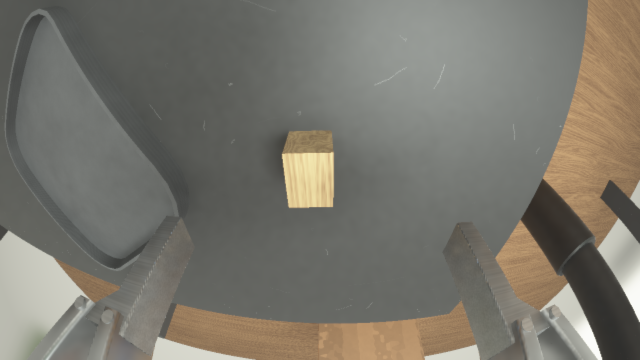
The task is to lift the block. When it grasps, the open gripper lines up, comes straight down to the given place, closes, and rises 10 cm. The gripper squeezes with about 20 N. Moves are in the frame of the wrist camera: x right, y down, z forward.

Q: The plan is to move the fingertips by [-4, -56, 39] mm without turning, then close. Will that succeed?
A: No
